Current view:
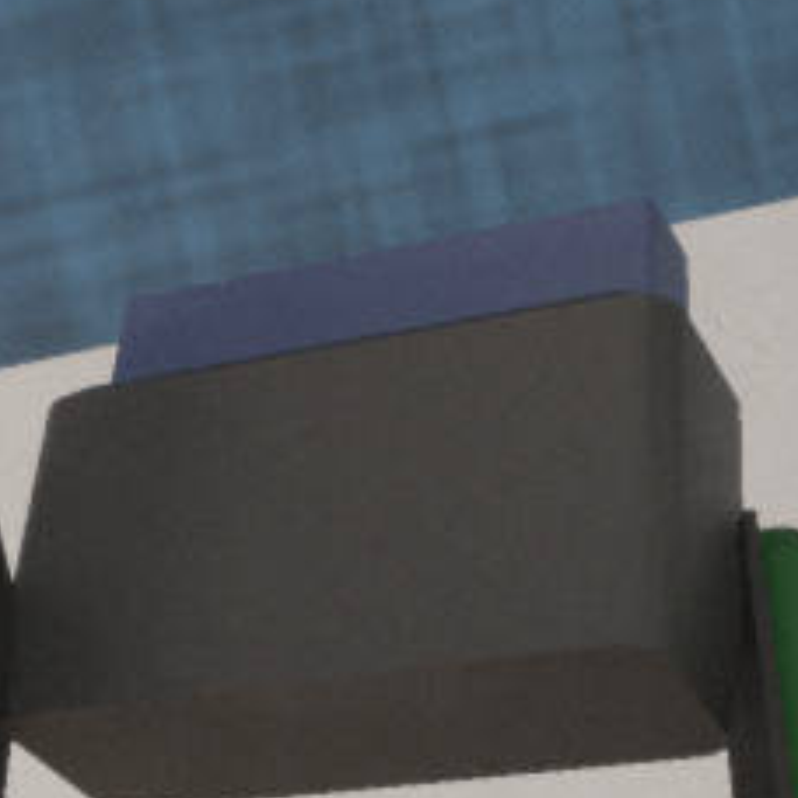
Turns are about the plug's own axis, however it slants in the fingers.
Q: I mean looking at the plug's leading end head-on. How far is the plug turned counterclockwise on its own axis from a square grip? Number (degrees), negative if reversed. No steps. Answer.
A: -25
